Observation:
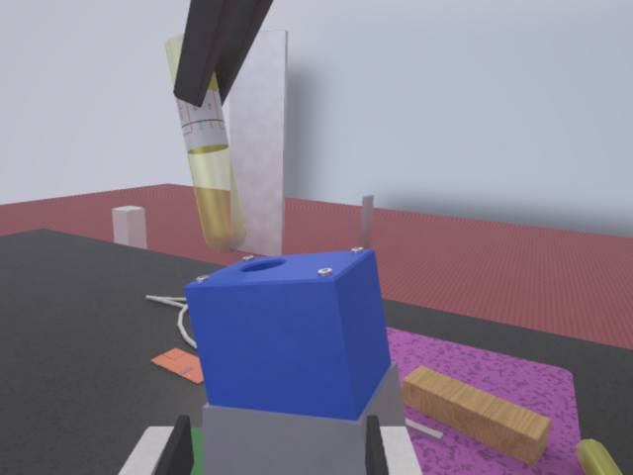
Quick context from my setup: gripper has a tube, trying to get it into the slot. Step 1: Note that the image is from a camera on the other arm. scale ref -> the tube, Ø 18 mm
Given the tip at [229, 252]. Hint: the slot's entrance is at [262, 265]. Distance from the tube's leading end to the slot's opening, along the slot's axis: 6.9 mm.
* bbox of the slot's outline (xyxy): [240, 259, 284, 271]
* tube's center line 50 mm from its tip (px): [205, 137]
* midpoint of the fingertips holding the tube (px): [197, 106]
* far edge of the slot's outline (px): [261, 261]
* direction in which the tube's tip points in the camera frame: [0.19, 0.98, 0.06]
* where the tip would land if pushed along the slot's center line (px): [232, 267]
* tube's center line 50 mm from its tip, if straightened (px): [205, 135]
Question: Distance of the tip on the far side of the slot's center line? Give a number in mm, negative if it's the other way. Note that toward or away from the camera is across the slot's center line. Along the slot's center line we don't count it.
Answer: 8
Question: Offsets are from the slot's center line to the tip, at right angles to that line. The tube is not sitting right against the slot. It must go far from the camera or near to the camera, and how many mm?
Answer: Near to the camera, by 8 mm.
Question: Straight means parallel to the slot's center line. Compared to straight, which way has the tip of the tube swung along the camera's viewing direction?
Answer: Toward the camera
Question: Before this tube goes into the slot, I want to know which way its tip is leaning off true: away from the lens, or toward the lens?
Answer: Toward the lens
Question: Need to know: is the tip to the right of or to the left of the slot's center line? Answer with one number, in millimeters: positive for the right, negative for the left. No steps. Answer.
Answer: -13
